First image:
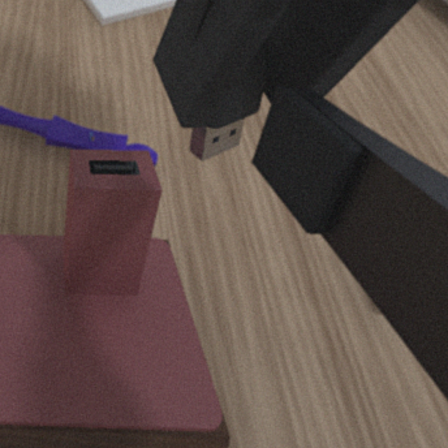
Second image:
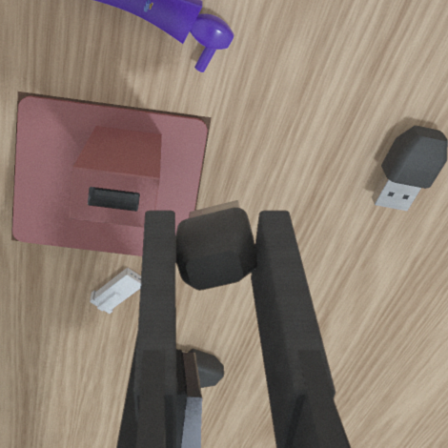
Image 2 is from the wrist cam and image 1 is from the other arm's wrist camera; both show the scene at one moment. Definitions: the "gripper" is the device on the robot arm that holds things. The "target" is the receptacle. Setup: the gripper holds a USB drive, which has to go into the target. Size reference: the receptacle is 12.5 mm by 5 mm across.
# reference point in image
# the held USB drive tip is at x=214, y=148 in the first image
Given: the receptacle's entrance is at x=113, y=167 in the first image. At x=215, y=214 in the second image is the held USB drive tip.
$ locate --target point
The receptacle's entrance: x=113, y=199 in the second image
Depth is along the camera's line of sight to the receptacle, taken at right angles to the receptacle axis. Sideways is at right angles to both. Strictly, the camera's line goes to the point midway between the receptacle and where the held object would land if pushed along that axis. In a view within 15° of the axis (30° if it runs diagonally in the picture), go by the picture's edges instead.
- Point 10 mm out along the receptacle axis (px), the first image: x=118, y=137
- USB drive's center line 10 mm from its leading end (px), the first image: x=219, y=116
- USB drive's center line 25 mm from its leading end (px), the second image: x=214, y=260
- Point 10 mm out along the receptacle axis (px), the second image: x=109, y=214
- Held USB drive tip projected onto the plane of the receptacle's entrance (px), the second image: x=214, y=205
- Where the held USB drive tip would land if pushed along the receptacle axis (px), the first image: x=209, y=164
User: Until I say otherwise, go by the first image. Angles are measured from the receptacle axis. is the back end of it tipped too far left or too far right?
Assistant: left
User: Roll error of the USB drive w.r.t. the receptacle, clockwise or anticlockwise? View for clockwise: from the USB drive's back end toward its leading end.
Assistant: Anticlockwise
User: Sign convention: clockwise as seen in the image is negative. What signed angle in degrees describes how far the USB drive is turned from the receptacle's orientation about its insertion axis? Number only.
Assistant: 25
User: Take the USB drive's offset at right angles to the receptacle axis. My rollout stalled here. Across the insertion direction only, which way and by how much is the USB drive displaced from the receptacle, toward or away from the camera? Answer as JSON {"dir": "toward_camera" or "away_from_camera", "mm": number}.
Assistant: {"dir": "away_from_camera", "mm": 11}
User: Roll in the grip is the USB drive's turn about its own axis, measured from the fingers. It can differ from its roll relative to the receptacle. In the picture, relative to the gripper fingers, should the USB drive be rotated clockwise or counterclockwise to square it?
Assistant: It should be rotated clockwise.
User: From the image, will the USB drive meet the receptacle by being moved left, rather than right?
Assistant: Yes
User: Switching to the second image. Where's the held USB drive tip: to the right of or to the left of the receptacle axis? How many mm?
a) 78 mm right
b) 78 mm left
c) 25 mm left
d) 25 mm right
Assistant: d
